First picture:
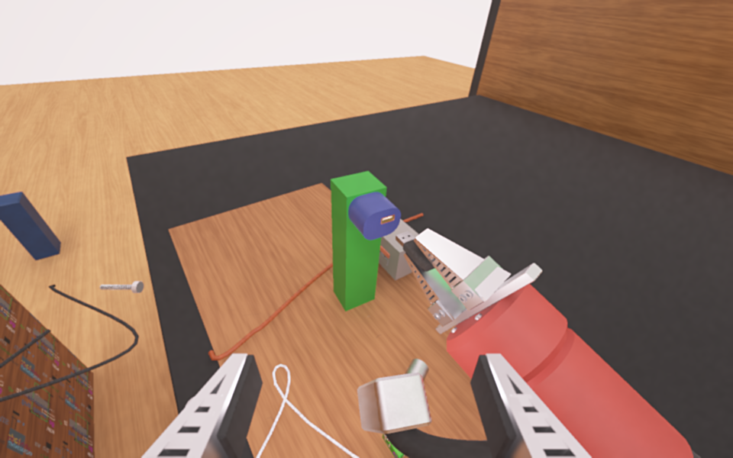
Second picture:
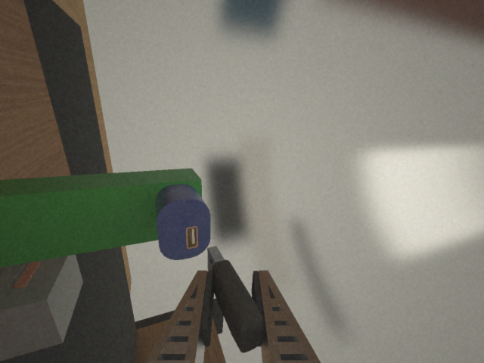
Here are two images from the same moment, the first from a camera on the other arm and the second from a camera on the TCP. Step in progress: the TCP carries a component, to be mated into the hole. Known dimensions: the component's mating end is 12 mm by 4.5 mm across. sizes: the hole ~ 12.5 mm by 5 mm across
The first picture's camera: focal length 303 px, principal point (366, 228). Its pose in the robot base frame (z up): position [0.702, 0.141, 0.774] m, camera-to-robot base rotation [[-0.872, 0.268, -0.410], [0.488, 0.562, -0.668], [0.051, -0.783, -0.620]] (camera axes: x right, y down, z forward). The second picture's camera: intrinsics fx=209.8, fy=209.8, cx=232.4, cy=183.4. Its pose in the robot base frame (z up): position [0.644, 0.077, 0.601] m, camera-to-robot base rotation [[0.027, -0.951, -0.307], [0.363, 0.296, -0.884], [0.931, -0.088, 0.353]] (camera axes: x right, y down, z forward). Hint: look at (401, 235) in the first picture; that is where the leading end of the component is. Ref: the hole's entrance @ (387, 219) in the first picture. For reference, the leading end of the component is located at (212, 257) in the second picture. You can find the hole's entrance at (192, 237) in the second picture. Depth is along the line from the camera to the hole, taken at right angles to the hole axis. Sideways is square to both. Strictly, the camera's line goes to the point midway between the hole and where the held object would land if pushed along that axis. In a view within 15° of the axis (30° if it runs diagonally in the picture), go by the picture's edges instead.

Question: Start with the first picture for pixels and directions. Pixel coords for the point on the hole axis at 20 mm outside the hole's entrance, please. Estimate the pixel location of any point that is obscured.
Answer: (400, 232)
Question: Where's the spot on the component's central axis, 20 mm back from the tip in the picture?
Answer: (416, 250)
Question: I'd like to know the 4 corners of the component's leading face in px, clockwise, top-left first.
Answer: (395, 235), (408, 230), (407, 235), (395, 239)
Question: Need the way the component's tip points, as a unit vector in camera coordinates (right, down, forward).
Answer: [-0.49, -0.54, 0.69]
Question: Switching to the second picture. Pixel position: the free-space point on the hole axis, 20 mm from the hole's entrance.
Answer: (199, 258)
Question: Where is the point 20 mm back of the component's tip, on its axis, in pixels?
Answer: (228, 289)
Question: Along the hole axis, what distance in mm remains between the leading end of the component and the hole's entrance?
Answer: 27.1 mm
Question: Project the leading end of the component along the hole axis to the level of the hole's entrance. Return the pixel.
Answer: (199, 229)
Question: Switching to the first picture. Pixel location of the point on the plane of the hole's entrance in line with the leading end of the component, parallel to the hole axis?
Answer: (383, 216)
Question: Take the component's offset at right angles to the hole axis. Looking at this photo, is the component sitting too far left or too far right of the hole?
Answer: It's sitting too far left.
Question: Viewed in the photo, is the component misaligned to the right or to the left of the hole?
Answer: Left
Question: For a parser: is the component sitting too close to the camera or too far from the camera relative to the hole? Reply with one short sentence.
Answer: It is too close to the camera.
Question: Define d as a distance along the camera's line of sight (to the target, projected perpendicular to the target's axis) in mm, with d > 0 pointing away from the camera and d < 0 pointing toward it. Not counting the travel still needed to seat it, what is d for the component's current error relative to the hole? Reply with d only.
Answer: -6.2
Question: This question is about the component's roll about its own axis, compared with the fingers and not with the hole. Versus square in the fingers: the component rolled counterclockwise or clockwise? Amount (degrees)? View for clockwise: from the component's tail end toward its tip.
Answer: 2° clockwise
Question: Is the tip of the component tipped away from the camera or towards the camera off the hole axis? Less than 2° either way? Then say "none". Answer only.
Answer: none
